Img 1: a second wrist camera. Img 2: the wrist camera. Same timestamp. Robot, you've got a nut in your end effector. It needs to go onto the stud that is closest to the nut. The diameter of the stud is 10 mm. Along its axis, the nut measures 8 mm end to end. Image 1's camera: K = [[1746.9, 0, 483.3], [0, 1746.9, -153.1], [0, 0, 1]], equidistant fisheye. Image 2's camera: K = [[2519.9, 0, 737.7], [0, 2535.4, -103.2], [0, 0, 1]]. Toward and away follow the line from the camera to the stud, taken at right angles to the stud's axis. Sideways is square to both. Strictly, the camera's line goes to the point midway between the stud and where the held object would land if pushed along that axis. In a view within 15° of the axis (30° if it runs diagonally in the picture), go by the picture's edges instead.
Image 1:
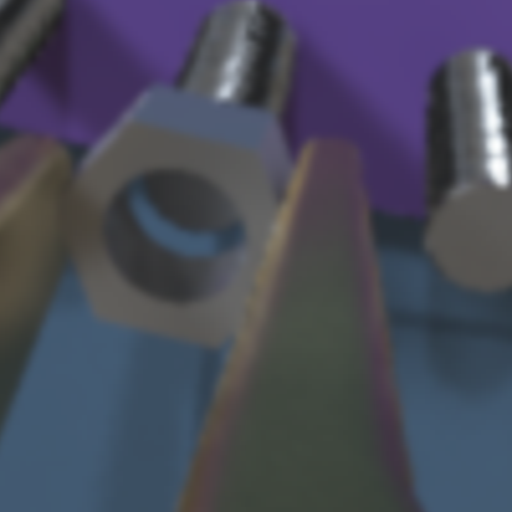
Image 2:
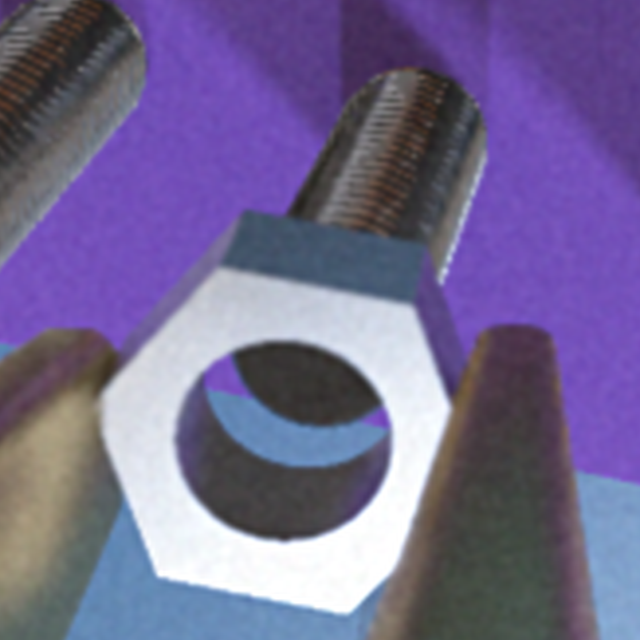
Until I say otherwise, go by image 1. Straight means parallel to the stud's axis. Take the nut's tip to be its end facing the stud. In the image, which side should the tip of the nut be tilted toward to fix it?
Left
